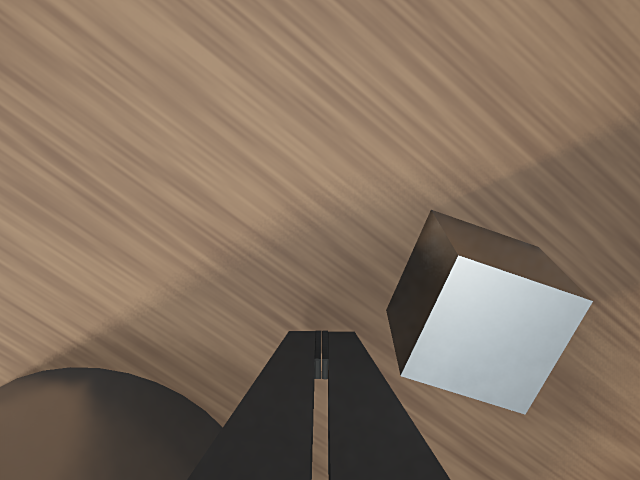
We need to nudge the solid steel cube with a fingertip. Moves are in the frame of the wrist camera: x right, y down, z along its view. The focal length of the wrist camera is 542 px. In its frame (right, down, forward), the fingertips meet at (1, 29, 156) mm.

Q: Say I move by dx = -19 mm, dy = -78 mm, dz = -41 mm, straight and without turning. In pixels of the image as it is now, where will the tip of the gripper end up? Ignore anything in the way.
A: (233, 6)

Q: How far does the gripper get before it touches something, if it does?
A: All the way

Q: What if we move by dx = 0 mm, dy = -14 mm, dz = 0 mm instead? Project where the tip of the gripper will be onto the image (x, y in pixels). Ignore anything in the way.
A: (321, 290)
